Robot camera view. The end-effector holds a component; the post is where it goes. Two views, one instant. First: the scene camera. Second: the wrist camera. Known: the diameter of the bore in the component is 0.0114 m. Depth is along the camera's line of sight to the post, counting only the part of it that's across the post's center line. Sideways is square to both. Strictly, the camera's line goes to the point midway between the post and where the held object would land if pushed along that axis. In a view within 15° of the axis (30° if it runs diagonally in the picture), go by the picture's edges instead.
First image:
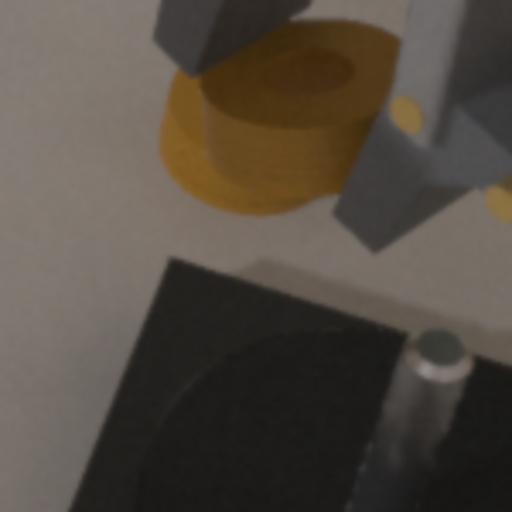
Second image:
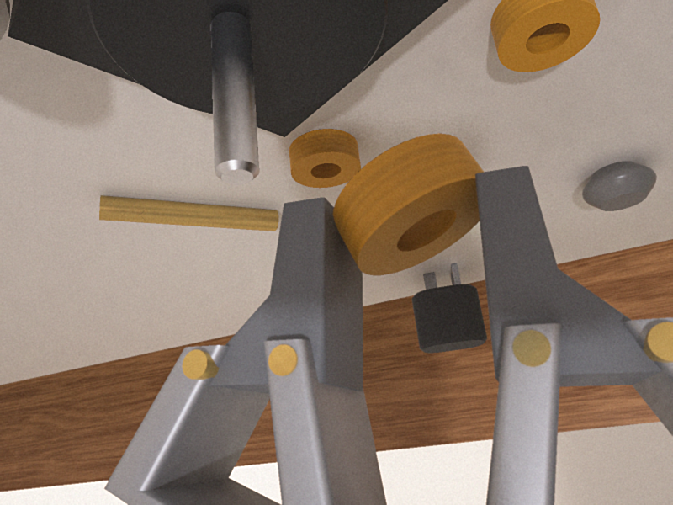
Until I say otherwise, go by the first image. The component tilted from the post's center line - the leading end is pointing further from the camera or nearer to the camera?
Nearer

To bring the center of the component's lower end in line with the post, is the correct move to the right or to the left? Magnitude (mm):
22.3 mm right

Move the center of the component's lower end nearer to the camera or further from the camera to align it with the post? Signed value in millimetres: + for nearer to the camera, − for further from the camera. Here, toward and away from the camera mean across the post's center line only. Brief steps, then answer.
The first image: leading end at (312, 141), post at (440, 348)
The second image: leading end at (398, 187), post at (237, 177)
Let g be the gap along the axis, d the offset away from the first image's camera, and s the offset to the right in the first image
s ≈ -22.3 mm
In the first image it looks 18.8 mm out along the axis: 0.67 g + 0.74 d + 0.03 s = 18.8
In the second image it looks 28.0 mm across the axis (right is positive): 0.86 d - 0.51 s = 28.0
Solving: g = 7.7 mm, d = 19.3 mm
So: 19.3

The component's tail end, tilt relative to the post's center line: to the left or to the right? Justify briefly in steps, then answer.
Leading end at (312, 141)
10 mm back along its center line: (307, 71)
If it were straight, that would be at (328, 85)
The difference has a component of 24.5 px to the left
At about 8.36 px/mm, that's 24.5 / 8.36 = 2.9 mm
Its tail end leans asin(2.9 / 10) = 17° that way, so its leading end points to the right
So: Left
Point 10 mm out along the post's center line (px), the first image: (460, 294)
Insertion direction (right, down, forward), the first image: [-0.06, 0.62, 0.78]
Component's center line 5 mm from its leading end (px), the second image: (412, 209)
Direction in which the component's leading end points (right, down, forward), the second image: [-0.43, -0.80, 0.42]
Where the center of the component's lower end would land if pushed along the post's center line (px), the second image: (392, 149)
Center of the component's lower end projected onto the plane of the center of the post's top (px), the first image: (299, 183)

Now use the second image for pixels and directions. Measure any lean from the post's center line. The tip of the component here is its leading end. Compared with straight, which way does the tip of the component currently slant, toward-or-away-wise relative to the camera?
Away from the camera

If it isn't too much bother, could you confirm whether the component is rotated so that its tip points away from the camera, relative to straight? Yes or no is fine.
Yes

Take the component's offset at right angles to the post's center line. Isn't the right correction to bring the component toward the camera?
No
